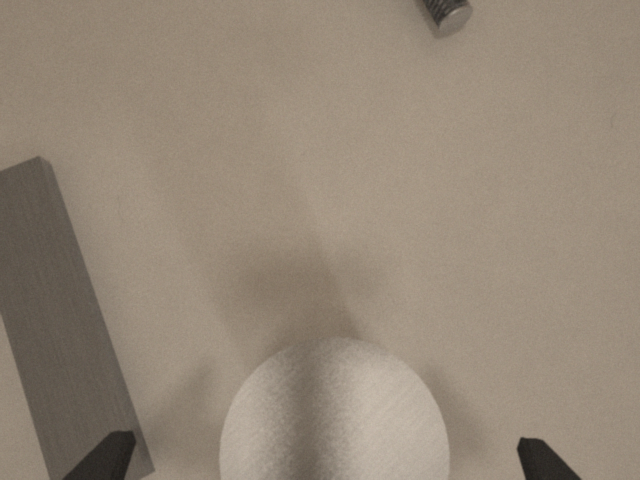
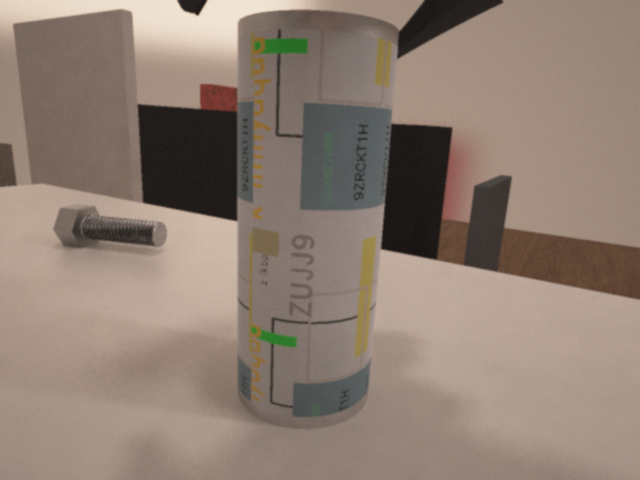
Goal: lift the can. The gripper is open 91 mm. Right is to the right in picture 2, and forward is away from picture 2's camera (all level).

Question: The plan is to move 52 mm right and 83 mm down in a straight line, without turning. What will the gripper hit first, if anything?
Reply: Nothing
